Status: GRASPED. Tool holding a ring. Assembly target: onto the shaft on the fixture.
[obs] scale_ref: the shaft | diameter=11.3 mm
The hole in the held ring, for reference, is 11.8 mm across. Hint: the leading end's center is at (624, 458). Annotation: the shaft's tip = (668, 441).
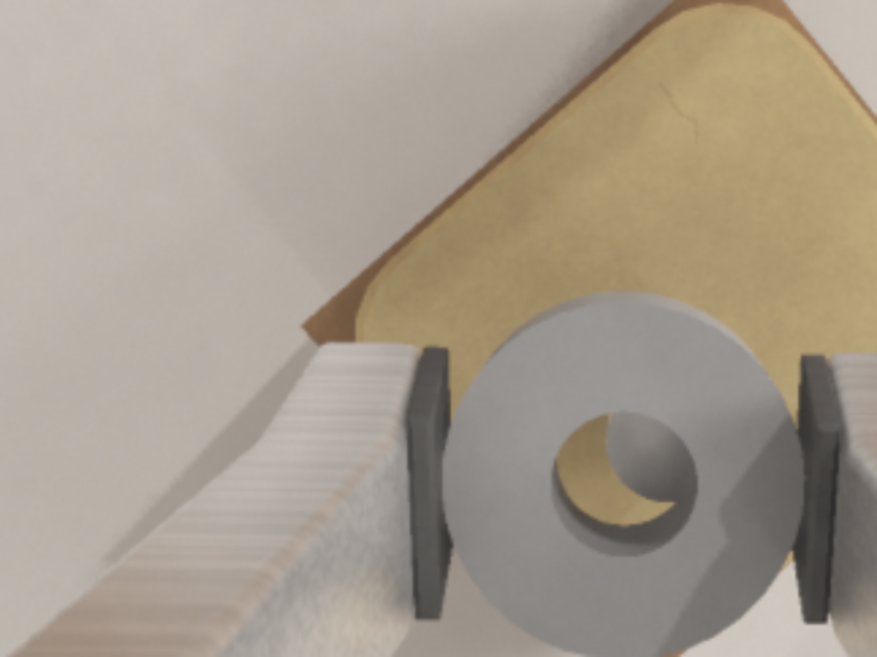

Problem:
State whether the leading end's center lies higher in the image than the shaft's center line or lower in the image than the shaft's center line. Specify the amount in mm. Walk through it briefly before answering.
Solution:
Leading end at (624, 458), shaft at (668, 441)
Gap along the axis ≈ 6.6 mm
Pushed straight on, it lands at (624, 448)
Its miss has a component of 6.3 px down in the image
Scale that way ≈ 10.99 px/mm
Offset = 6.3 / 10.99 = 0.6 mm
=> Lower, 0.6 mm
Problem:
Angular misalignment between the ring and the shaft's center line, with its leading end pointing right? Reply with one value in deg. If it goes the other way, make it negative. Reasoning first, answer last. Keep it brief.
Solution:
Leading end at (624, 458)
10 mm back along its center line: (624, 475)
If it were straight, that would be at (624, 475)
The difference has a component of 0.0 px right
At about 12.18 px/mm, that's 0.0 / 12.18 = 0.0 mm
Its rear end leans asin(0.0 / 10) = 0° that way
=> 0
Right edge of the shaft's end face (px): (730, 440)
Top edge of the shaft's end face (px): (667, 379)
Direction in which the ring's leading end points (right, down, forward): [-0.07, -0.20, 0.98]
